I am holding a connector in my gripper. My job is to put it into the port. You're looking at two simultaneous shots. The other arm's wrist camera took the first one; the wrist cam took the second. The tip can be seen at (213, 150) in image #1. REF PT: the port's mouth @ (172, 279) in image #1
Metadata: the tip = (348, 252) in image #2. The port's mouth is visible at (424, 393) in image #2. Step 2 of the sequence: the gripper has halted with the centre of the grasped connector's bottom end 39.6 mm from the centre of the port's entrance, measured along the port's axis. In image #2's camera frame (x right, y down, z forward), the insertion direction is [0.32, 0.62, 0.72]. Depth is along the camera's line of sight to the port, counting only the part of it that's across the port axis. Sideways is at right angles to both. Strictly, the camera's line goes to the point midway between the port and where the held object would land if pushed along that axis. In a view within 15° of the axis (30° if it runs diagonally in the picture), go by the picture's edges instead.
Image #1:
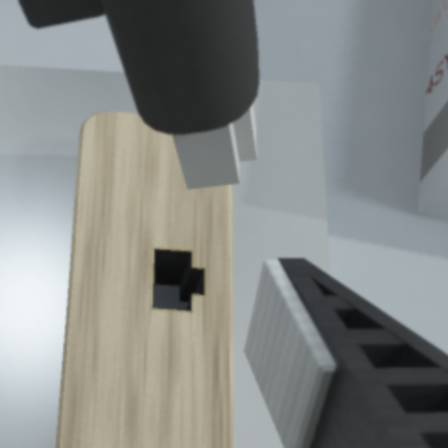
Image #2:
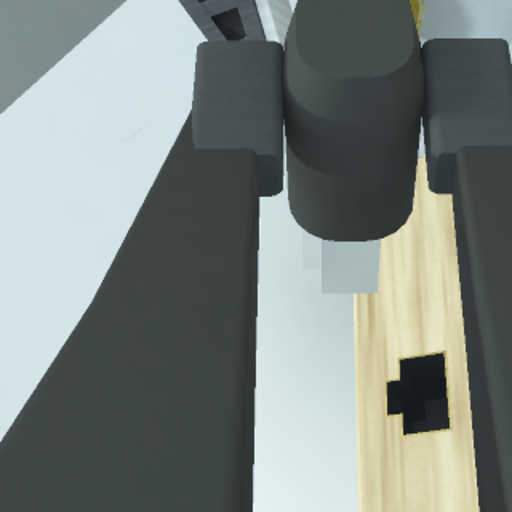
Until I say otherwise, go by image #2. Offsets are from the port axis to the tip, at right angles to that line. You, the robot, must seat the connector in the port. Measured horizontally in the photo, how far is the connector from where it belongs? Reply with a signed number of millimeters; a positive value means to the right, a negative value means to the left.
+0.9 mm
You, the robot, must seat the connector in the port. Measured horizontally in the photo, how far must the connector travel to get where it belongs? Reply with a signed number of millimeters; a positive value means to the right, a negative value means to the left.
-0.9 mm
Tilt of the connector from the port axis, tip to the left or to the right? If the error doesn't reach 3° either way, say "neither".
left
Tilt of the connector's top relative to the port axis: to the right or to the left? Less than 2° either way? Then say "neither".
right
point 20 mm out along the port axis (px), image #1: (192, 223)
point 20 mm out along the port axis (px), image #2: (386, 330)
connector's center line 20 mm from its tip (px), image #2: (350, 153)
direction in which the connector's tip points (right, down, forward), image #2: [0.00, 0.65, 0.76]
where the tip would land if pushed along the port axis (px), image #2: (429, 390)
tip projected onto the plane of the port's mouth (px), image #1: (167, 280)
